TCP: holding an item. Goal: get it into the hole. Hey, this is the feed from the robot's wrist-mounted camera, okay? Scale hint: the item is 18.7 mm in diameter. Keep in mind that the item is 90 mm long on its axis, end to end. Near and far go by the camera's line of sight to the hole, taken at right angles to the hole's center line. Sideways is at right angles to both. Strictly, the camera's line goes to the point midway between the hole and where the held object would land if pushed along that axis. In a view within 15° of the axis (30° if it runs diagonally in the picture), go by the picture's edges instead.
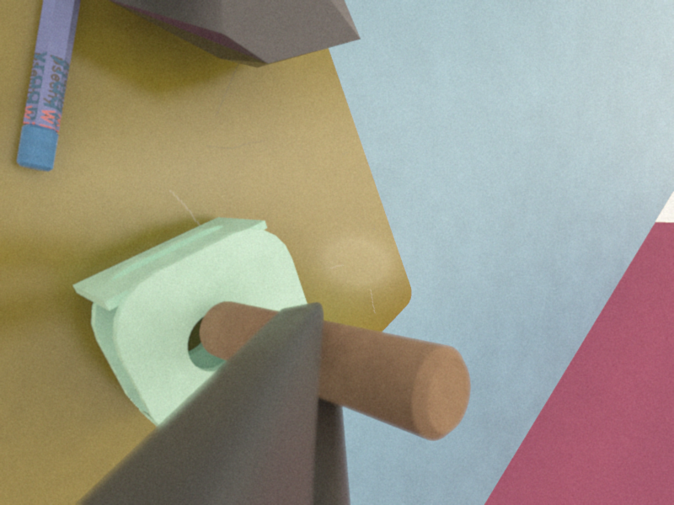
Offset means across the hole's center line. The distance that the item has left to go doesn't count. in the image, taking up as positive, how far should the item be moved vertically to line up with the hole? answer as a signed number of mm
-4.8 mm
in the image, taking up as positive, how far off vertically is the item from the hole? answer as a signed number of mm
+4.8 mm
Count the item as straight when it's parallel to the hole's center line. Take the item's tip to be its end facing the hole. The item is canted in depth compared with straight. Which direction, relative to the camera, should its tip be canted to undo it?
Toward the camera
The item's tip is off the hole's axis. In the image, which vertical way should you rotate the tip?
Up
